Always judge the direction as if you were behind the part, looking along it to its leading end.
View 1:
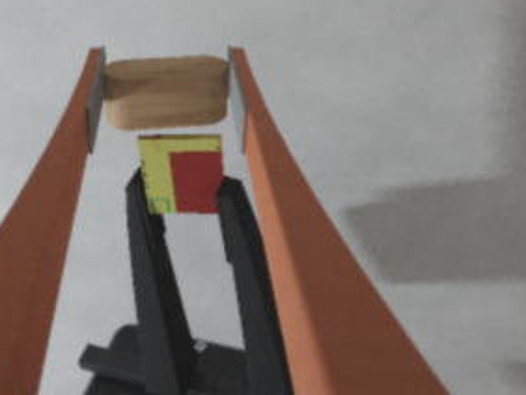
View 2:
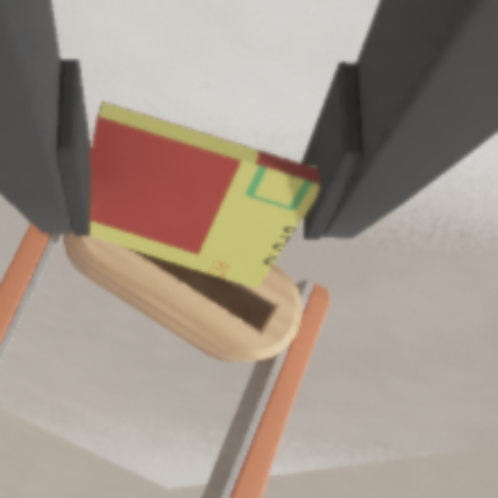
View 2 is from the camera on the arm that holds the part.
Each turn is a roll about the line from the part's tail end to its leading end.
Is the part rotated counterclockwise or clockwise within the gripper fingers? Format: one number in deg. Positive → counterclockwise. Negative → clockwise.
-15
